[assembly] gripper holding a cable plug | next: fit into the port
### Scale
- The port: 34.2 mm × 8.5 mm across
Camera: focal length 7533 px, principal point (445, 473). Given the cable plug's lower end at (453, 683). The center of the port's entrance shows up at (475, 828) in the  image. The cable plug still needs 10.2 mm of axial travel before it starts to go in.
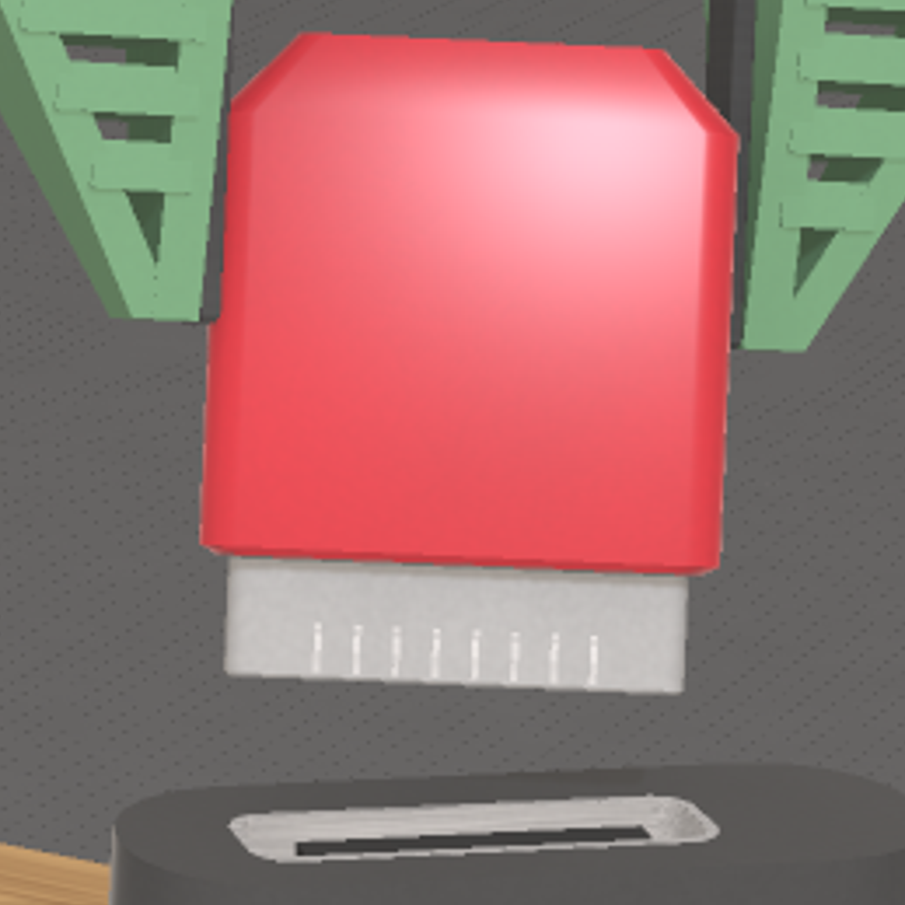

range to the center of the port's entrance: 55.1 cm
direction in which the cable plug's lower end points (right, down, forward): [-0.04, 1.00, 0.00]
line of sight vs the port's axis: 71°
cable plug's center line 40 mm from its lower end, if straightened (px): (488, 152)
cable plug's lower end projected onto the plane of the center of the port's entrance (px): (444, 815)
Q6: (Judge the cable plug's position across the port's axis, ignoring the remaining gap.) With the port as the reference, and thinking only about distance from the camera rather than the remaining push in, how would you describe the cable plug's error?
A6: Further from the camera than the target
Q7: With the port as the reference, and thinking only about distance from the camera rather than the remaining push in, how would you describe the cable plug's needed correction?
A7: Closer to the camera
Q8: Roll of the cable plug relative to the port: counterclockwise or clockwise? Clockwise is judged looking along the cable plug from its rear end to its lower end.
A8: clockwise
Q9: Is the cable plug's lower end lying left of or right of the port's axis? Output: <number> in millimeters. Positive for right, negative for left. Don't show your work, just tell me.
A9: -2.3
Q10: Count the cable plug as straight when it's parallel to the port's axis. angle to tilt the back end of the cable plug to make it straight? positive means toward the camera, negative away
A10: +17°
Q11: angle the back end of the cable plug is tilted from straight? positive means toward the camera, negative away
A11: -17°
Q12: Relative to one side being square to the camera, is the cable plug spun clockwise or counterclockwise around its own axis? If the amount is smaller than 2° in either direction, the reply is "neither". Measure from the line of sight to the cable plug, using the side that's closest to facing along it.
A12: neither
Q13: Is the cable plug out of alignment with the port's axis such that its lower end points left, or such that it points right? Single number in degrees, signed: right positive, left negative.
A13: 1
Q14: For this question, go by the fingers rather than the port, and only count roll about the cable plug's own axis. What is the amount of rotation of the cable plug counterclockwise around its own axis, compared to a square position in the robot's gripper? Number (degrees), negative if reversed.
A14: -17
